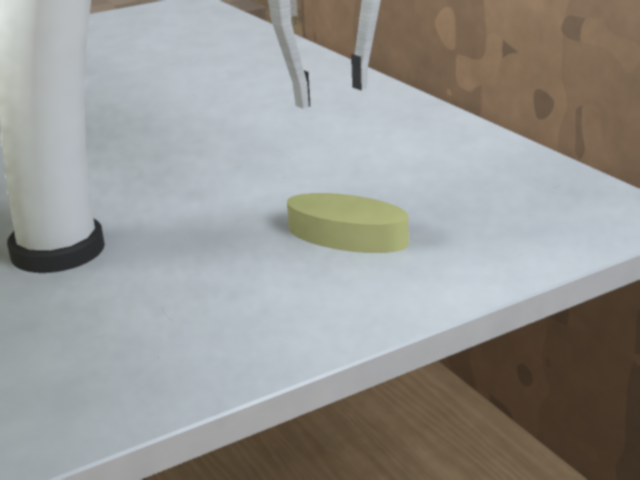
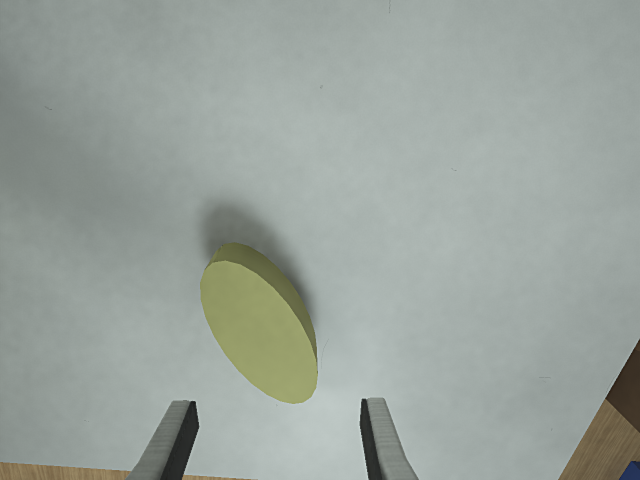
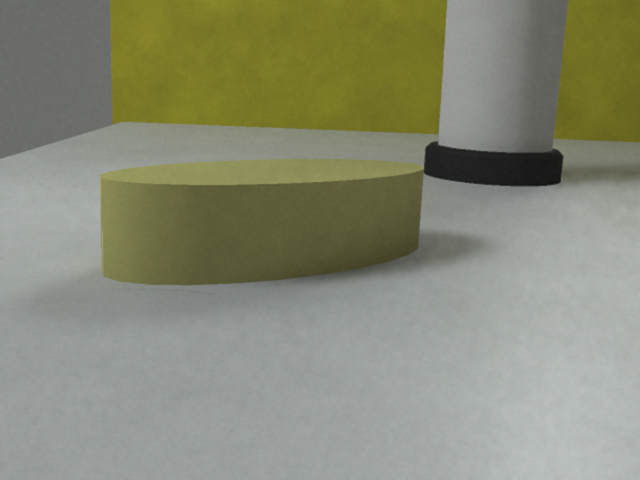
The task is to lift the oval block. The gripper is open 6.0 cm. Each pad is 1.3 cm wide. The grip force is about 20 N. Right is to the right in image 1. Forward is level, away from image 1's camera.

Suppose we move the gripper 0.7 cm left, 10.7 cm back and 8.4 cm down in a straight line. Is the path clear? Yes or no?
Yes
